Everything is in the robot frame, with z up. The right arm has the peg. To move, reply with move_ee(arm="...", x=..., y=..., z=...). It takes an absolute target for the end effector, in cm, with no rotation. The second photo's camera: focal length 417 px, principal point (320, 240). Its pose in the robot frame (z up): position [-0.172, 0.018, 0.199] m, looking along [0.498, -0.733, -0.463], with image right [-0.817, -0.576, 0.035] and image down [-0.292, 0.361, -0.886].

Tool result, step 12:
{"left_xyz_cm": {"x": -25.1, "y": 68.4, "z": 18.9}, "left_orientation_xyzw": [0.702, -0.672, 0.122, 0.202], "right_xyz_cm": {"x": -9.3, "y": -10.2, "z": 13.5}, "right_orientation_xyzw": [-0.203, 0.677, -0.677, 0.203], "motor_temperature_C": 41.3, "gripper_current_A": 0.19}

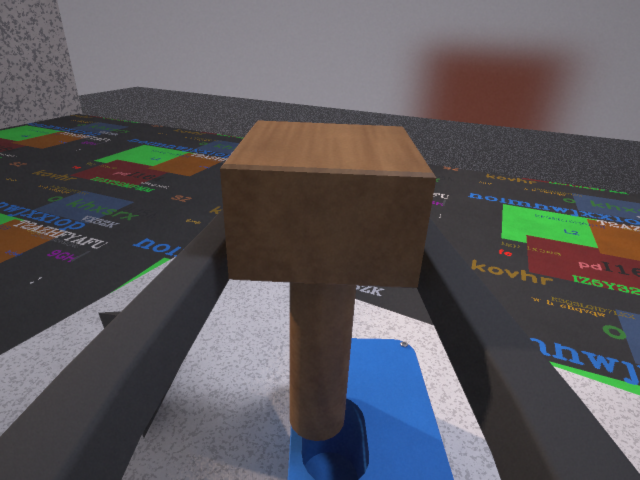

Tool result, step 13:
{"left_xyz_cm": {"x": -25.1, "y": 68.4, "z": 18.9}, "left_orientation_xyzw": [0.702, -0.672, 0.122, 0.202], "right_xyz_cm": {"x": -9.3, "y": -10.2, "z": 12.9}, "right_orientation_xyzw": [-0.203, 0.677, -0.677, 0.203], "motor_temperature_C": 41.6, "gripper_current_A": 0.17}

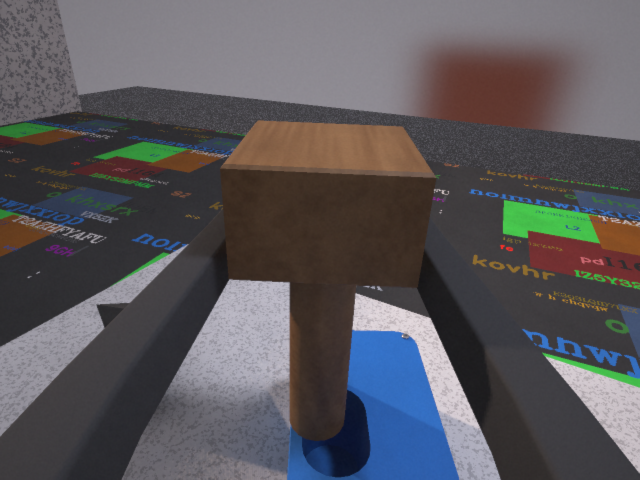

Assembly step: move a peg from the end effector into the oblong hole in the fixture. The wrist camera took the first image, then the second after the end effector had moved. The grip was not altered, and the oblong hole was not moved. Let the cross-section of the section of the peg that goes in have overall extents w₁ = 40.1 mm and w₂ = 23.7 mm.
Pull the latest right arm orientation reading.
[-0.203, 0.677, -0.677, 0.203]
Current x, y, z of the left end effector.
{"x": -25.1, "y": 68.4, "z": 18.9}
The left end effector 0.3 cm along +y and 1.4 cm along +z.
move_ee(arm="left", x=-25.1, y=68.7, z=20.3)
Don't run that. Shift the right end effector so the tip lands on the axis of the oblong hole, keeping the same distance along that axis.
move_ee(arm="right", x=-10.6, y=-9.8, z=12.9)
